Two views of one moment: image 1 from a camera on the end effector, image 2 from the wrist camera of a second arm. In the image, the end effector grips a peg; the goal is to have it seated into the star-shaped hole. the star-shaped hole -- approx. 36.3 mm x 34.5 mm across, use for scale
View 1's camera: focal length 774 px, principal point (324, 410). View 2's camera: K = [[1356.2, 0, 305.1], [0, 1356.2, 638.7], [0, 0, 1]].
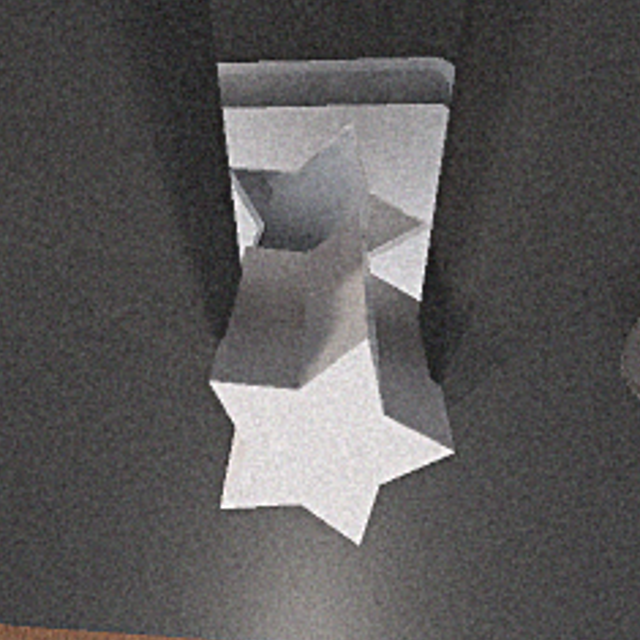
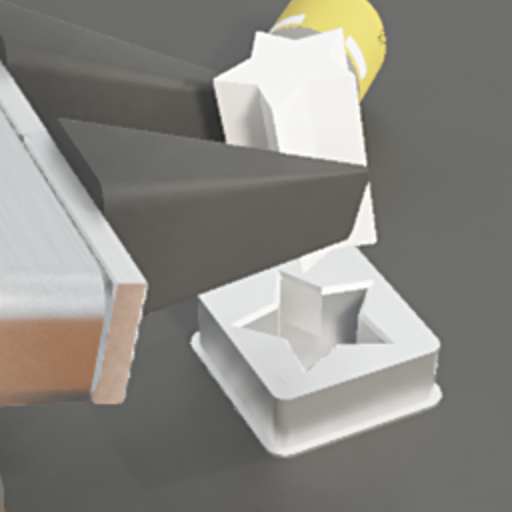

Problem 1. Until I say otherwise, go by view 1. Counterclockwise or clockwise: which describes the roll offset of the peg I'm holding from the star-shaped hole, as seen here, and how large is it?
Clockwise, 3°.
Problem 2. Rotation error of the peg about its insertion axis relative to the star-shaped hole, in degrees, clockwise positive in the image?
+3
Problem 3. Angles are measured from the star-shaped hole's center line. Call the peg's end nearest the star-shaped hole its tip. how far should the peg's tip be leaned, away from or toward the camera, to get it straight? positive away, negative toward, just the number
-10°
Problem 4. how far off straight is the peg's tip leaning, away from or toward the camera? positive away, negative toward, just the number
+10°
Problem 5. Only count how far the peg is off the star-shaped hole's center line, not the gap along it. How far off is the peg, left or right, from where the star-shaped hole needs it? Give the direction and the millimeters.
2.6 mm right
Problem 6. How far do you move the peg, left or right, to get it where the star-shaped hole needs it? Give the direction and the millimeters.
2.6 mm left
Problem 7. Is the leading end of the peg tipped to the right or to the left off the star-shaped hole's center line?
left
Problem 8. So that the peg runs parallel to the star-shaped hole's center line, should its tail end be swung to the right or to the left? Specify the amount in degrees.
left, 2°
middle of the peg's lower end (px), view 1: (326, 301)
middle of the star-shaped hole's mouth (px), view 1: (320, 227)
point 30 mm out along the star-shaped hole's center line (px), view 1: (306, 324)
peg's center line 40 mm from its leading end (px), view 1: (322, 444)
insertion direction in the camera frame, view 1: [0.06, -0.68, 0.73]
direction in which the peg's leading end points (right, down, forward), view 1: [0.02, -0.54, 0.84]
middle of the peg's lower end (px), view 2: (315, 228)
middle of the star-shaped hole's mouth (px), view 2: (316, 317)
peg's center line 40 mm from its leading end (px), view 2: (288, 69)
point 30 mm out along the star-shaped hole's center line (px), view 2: (321, 210)
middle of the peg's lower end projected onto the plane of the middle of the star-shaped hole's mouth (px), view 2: (312, 310)
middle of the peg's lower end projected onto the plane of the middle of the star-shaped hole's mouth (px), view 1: (334, 228)
